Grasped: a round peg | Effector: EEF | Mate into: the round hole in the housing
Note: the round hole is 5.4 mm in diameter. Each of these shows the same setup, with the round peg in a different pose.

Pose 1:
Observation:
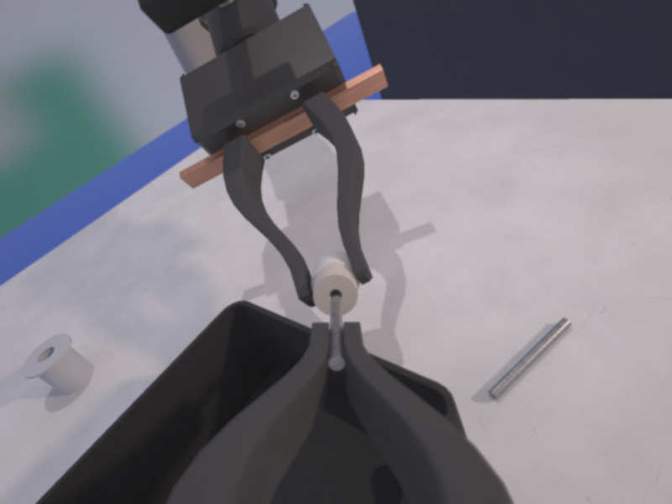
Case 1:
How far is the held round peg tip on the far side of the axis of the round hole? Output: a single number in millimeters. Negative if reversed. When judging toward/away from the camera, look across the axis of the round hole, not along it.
0
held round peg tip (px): [335, 301]
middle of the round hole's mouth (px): [335, 295]
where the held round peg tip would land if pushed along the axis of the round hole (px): [335, 295]
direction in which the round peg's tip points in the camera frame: [-0.01, -0.26, 0.97]
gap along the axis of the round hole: 6 mm

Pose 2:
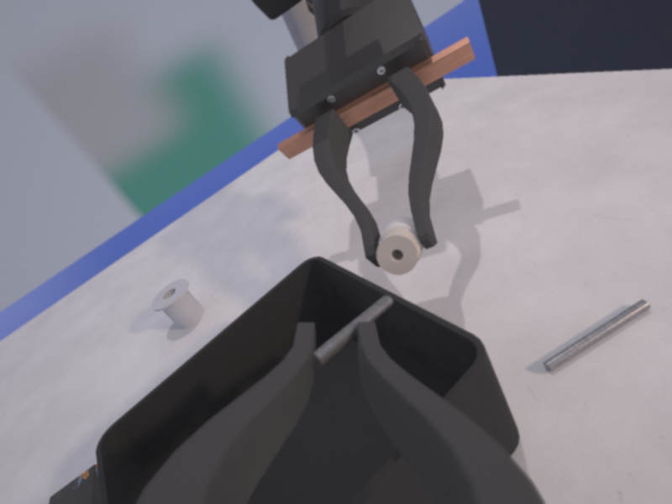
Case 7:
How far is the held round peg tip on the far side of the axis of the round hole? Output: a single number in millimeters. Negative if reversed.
9
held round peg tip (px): [387, 301]
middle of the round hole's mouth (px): [397, 255]
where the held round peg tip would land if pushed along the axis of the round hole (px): [396, 275]
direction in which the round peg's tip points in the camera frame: [0.54, -0.28, 0.79]
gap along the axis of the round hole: 30 mm

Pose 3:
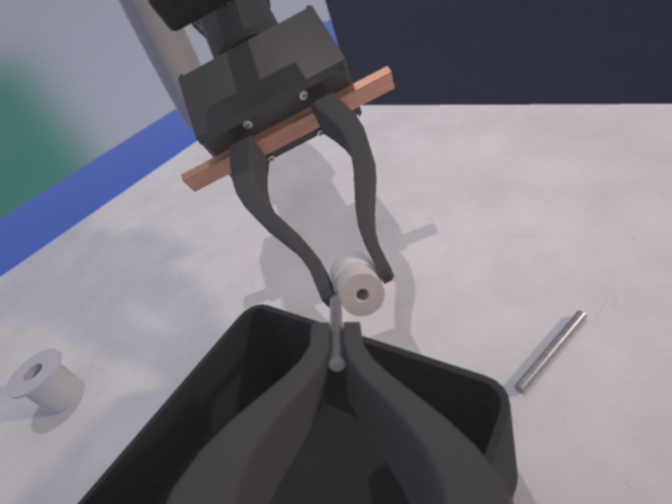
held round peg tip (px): [335, 300]
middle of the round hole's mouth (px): [362, 295]
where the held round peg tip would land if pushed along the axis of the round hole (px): [335, 297]
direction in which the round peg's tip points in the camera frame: [-0.01, -0.27, 0.96]
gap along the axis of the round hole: 3 mm

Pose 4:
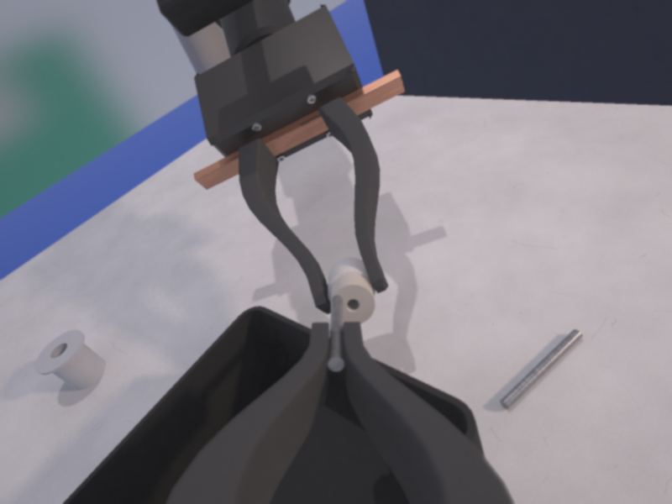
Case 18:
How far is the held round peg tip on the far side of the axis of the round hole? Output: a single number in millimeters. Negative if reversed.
-6
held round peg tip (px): [337, 300]
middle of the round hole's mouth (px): [353, 305]
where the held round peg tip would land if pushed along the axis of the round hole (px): [337, 293]
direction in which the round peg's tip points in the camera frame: [0.01, -0.27, 0.96]
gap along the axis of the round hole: 8 mm

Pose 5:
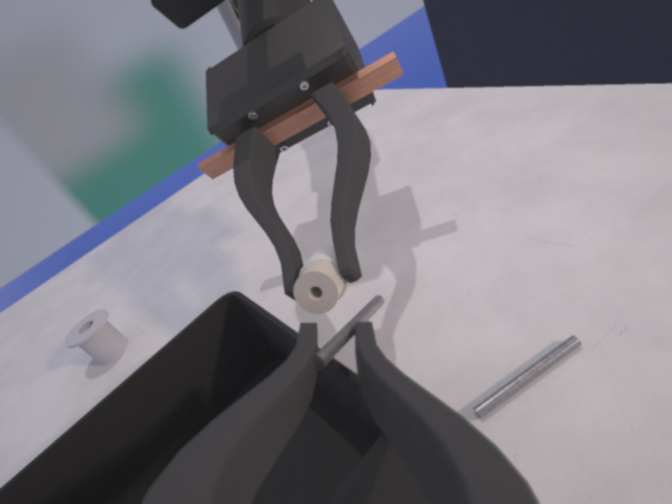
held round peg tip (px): [379, 300]
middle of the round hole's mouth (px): [315, 293]
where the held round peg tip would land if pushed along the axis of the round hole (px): [379, 299]
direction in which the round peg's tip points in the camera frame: [0.46, -0.28, 0.84]
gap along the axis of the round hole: 1 mm

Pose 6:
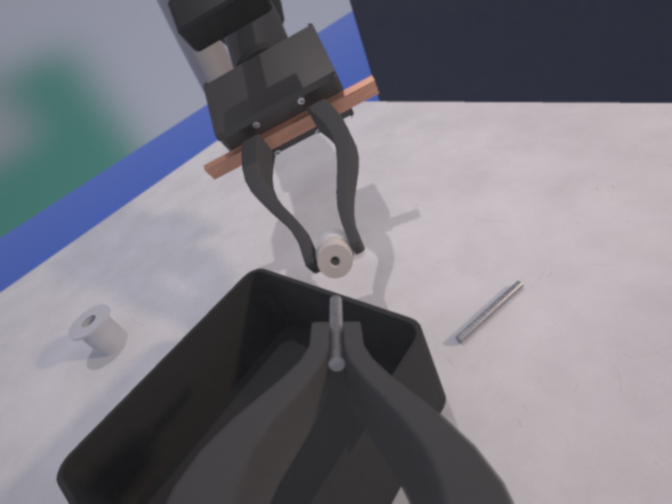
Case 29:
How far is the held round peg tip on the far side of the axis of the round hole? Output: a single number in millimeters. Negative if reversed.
0
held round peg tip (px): [335, 300]
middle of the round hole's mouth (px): [335, 261]
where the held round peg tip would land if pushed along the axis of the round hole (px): [335, 261]
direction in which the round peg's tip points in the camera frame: [-0.01, -0.27, 0.96]
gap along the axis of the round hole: 55 mm
